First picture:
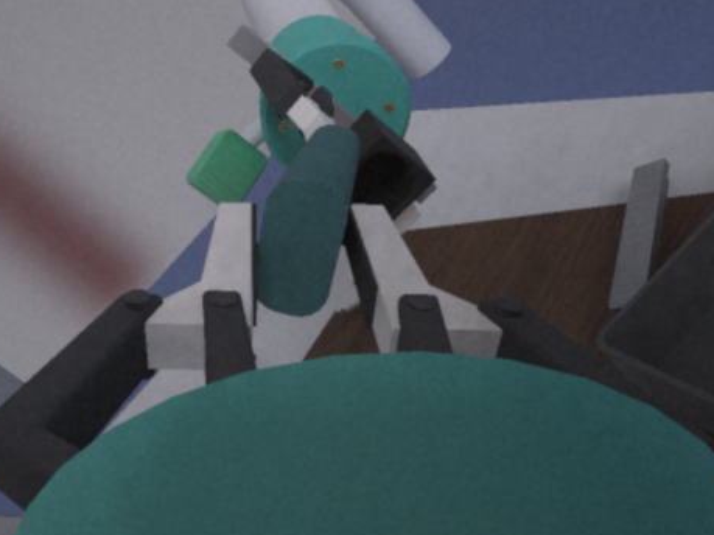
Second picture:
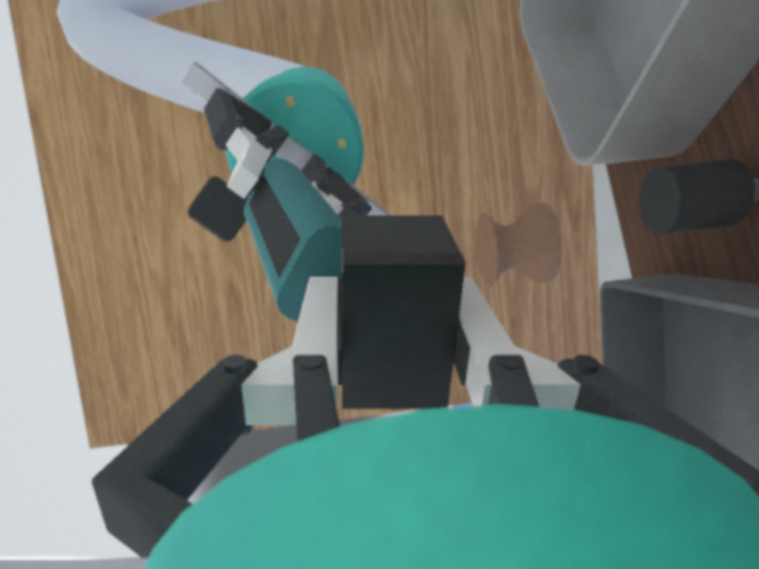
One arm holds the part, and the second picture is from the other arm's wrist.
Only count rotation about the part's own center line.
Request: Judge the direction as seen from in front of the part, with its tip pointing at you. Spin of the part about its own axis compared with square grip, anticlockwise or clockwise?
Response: Anticlockwise
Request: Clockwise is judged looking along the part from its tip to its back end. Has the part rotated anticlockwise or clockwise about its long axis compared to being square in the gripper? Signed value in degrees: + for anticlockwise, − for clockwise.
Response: +9
